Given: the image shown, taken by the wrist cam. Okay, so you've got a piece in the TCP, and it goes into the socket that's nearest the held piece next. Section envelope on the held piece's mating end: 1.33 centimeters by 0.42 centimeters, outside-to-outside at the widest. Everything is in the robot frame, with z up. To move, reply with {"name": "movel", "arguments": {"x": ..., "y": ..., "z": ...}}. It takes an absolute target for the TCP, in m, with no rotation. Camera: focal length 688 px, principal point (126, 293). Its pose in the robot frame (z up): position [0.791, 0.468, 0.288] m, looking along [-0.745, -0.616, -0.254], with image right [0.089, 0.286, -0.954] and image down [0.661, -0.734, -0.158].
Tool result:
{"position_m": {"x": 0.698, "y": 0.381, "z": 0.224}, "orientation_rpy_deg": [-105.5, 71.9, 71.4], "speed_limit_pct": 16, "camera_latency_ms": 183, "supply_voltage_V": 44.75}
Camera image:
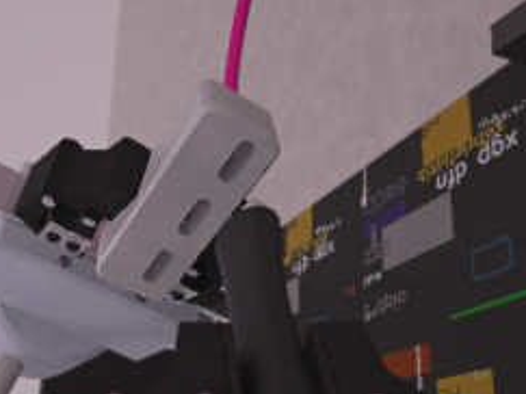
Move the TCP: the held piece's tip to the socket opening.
{"name": "movel", "arguments": {"x": 0.669, "y": 0.381, "z": 0.220}}
